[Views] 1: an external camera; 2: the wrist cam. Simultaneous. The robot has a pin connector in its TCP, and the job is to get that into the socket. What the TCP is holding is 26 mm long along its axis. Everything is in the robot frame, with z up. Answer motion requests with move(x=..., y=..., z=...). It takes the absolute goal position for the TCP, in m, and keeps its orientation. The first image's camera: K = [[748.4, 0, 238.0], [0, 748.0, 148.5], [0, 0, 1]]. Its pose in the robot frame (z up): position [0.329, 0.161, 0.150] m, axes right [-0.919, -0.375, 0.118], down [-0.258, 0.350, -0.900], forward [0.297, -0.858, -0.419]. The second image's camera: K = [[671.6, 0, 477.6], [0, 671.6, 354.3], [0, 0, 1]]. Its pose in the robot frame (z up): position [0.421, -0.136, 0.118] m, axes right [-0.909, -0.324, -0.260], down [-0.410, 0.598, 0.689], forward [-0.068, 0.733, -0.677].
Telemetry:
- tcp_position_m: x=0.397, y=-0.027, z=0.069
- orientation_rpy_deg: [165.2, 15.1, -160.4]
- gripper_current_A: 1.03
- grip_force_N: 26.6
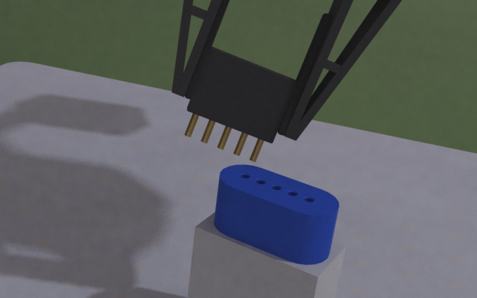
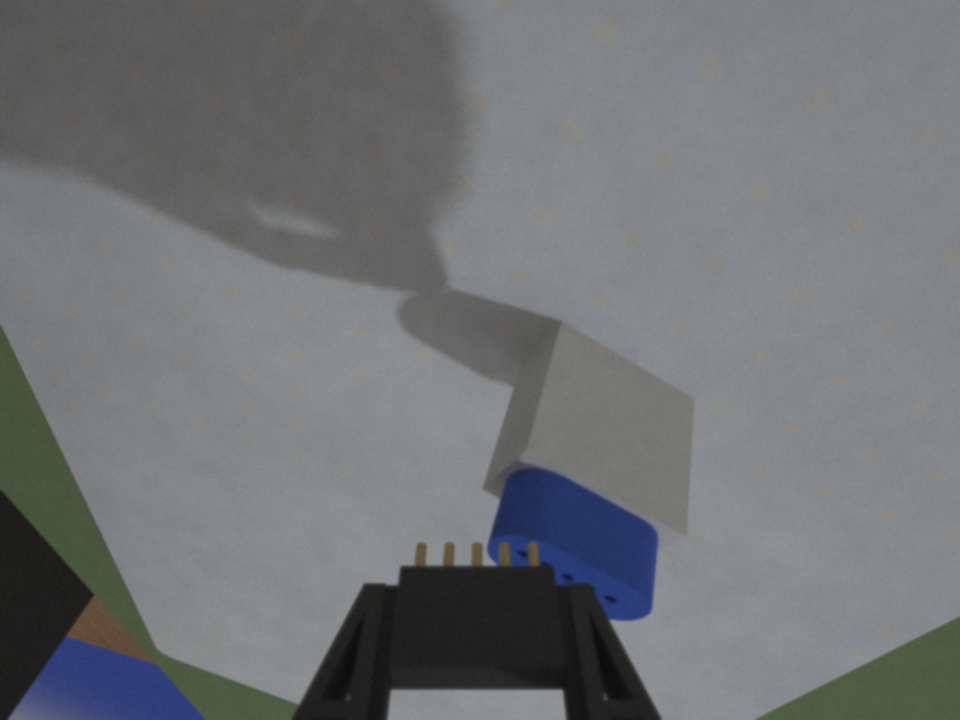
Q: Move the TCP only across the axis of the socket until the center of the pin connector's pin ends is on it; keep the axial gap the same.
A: move(x=0.377, y=-0.022, z=0.069)
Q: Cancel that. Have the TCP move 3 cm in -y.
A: move(x=0.397, y=-0.057, z=0.069)
